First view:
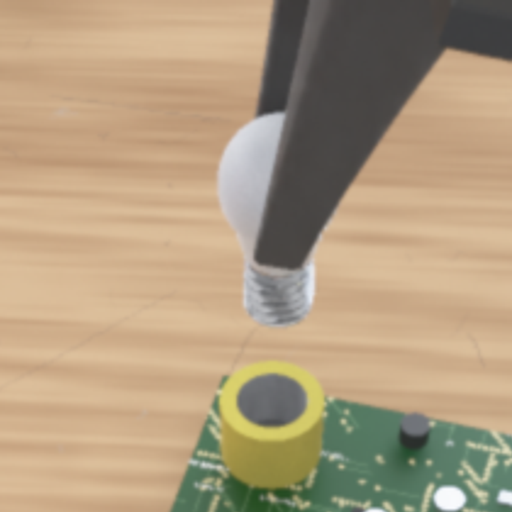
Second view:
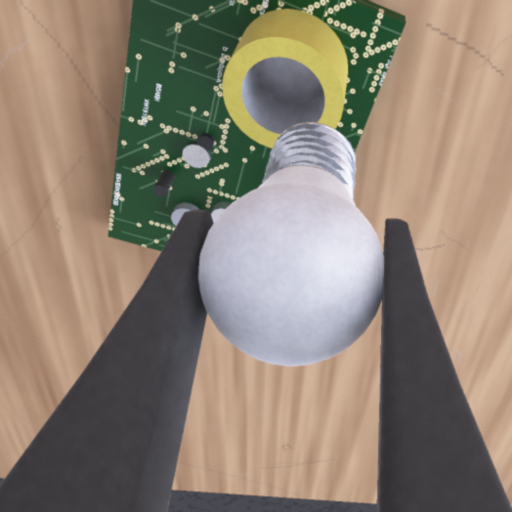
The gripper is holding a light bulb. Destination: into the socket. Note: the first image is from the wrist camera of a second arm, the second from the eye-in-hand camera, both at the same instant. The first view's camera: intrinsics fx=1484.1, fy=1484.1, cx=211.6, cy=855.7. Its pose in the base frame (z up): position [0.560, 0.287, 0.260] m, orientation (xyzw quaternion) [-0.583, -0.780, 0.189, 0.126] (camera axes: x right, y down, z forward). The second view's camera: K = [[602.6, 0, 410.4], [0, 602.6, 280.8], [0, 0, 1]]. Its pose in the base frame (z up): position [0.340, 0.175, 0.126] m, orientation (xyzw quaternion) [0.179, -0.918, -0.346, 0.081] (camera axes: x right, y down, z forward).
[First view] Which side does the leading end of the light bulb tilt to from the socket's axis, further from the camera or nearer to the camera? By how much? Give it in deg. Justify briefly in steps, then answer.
If it were straight, the light bulb would be seen about 47° from end-on
It's seen about 47° from end-on
Its back end leans 47 - 47 = 0°
Answer: 0°
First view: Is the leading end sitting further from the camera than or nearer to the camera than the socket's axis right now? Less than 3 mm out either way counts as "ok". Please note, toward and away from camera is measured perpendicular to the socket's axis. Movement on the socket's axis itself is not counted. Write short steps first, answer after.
The first view: leading end at (278, 305), socket at (271, 400)
The second view: leading end at (314, 158), socket at (283, 97)
Let g be the gap along the axis, d the offset away from the first view's camera, and s the offset to the right in the first view
s ≈ 1.0 mm
In the first view it looks 18.4 mm out along the axis: 0.69 g + 0.73 d = 18.4
In the second view it looks 7.4 mm across the axis (right is positive): 0.96 d + 0.27 s = 7.4
Solving: g = 18.8 mm, d = 7.4 mm
Answer: Further
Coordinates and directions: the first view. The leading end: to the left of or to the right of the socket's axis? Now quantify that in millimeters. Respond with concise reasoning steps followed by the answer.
Leading end at (278, 305), socket at (271, 400)
Gap along the axis ≈ 19.0 mm
Pushed straight in, it lands at (276, 374)
Its miss has a component of 4.5 px to the right
Scale that way ≈ 4.68 px/mm
Offset = 4.5 / 4.68 = 1.0 mm
Answer: 1.0 mm right
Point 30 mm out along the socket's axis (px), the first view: (273, 289)
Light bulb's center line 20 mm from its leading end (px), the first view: (279, 223)
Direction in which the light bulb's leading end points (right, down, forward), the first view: [0.03, 0.45, 0.89]
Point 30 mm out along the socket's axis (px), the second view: (256, 185)
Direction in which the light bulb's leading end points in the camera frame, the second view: [-0.03, -0.66, 0.75]
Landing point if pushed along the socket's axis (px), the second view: (323, 107)
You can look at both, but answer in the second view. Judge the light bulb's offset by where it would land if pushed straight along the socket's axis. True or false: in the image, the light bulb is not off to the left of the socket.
True
